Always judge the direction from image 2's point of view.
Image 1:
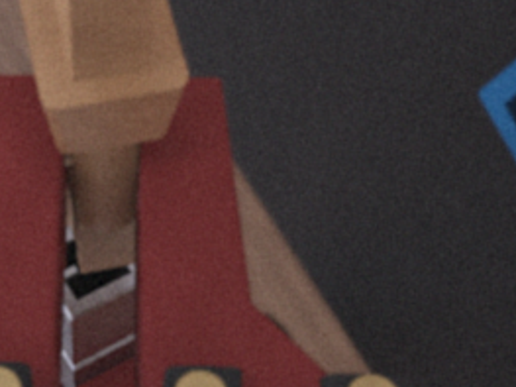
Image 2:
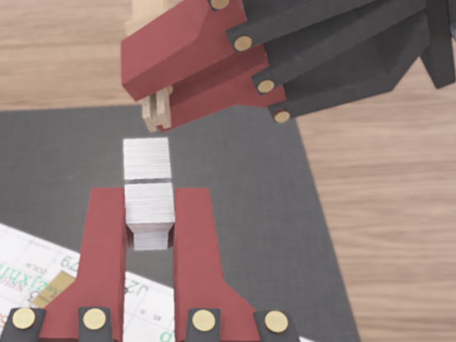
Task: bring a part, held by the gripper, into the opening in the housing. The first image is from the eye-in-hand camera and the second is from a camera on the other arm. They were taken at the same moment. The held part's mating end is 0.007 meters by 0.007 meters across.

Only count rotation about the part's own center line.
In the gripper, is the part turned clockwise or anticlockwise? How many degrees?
Clockwise, 12 degrees
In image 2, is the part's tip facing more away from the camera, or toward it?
Toward
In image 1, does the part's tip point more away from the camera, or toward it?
Away
